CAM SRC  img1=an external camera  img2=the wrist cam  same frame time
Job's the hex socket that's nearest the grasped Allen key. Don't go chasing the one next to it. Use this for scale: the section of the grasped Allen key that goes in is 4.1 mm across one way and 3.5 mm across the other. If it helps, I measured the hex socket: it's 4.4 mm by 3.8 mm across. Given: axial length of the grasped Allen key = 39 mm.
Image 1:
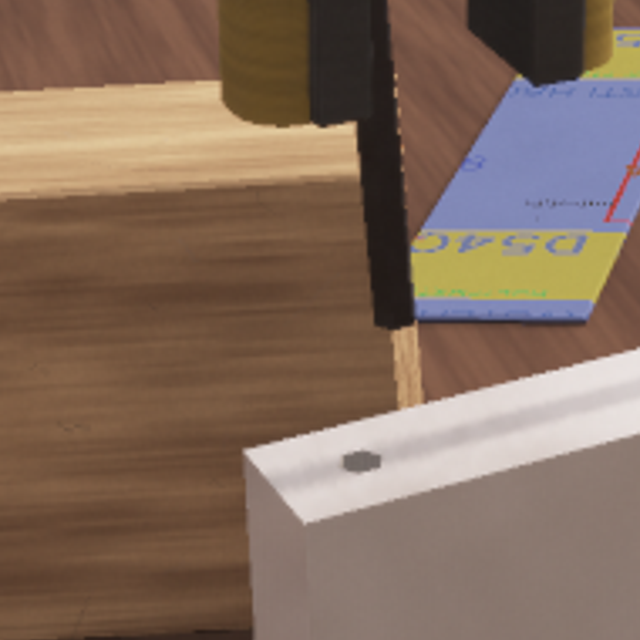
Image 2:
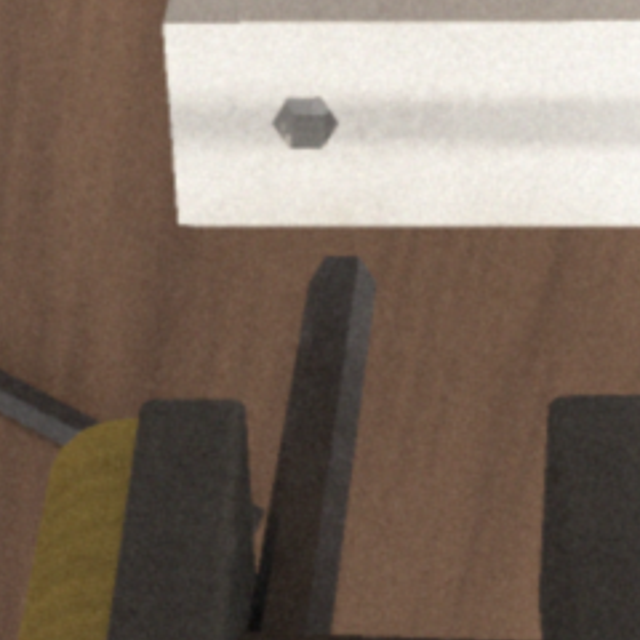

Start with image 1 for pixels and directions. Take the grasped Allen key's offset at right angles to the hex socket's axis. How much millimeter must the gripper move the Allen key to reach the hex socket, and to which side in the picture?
3.7 mm to the left
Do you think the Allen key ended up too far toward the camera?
Yes
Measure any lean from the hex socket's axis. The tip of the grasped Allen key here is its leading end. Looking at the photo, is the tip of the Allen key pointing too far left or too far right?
It's pointing too far right.
